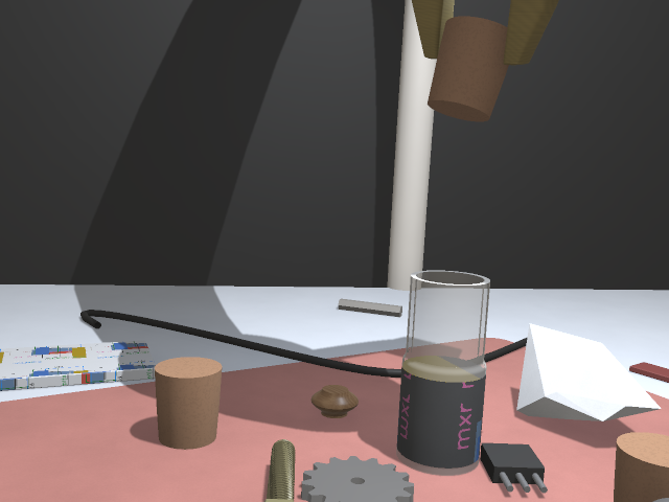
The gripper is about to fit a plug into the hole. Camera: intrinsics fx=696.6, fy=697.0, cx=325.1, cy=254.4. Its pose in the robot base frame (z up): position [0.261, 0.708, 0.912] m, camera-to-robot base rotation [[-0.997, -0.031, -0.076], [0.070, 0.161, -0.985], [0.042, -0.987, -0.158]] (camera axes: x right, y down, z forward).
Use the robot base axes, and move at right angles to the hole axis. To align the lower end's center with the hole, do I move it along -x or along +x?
-x
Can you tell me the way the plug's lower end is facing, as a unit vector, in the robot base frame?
[0.25, 0.12, -0.96]
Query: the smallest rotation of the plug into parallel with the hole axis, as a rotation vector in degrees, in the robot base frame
[-7, 14, 0]
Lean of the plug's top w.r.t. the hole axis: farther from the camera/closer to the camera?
Farther
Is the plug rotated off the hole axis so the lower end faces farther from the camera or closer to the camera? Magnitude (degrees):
Closer, 10.7°
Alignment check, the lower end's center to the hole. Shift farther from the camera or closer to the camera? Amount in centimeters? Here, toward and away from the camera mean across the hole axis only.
Unclear from this view: somewhere between 0.1 cm farther and 1.4 cm farther. A closer look or another angle would help.
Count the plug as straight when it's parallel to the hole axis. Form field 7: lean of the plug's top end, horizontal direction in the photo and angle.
Right, 12.0°
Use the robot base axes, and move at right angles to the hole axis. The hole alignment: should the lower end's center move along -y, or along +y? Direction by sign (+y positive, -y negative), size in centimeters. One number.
-0.3
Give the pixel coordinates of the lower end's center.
(458, 111)
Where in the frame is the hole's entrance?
(450, 277)
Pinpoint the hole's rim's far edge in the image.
(450, 271)
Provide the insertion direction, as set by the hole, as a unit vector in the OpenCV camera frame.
[-0.04, 0.99, 0.16]
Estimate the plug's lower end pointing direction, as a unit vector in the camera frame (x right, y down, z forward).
[-0.28, 0.96, 0.01]
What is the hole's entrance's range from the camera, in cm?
35.8 cm
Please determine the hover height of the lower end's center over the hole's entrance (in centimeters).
8.2 cm
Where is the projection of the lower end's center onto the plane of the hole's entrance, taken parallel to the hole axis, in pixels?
(446, 278)
